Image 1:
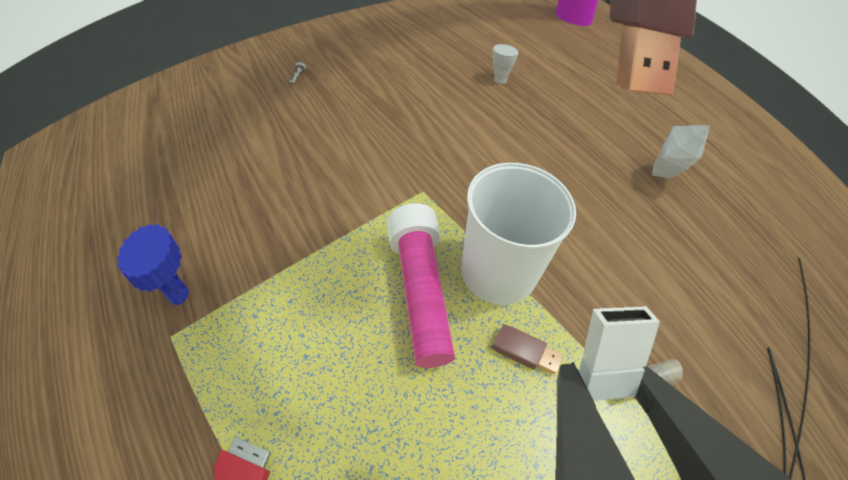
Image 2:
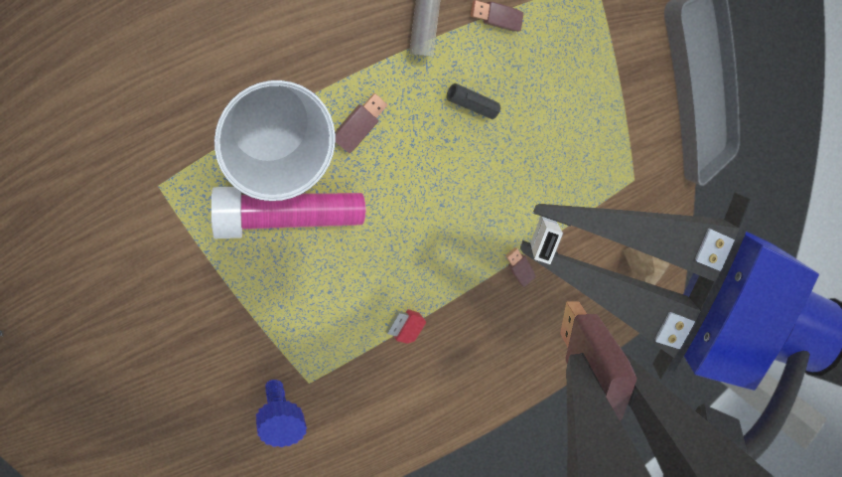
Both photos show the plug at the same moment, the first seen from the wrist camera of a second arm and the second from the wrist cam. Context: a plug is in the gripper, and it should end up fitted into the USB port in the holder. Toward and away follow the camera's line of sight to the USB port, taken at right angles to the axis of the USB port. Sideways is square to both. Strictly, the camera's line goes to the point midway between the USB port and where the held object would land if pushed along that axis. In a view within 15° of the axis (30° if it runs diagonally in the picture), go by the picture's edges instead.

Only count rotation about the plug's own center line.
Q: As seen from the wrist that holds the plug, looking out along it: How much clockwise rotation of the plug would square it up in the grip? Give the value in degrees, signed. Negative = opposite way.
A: 0
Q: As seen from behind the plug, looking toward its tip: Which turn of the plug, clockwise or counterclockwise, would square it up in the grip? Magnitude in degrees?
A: 0°
